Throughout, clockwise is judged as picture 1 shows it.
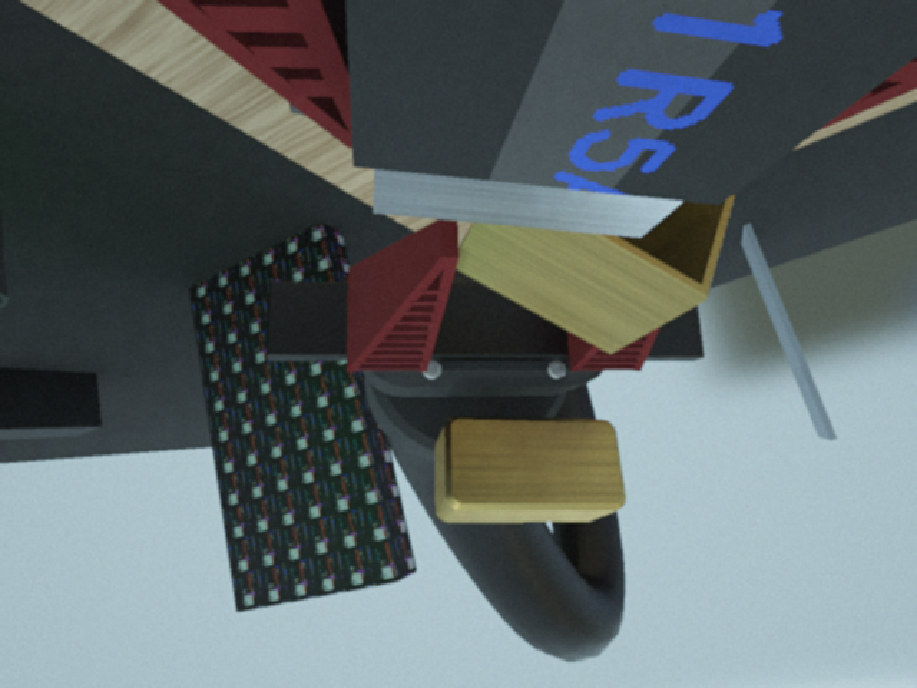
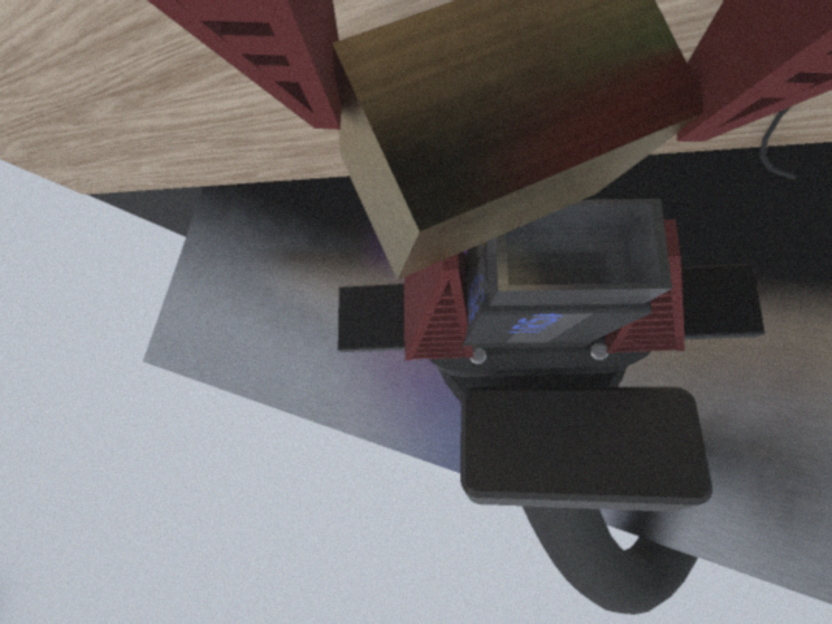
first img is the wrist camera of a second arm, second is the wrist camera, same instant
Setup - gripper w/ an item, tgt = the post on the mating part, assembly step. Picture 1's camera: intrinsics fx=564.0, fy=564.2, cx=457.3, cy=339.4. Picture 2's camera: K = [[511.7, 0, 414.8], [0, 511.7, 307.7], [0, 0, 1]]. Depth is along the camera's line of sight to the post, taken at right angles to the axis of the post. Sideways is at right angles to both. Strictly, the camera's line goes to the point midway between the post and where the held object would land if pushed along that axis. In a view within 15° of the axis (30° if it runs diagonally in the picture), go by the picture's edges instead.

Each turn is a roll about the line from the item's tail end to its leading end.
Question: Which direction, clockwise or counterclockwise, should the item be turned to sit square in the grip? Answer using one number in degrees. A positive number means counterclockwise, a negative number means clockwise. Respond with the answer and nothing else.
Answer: 27
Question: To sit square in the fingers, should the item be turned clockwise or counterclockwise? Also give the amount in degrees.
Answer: Counterclockwise, 27°
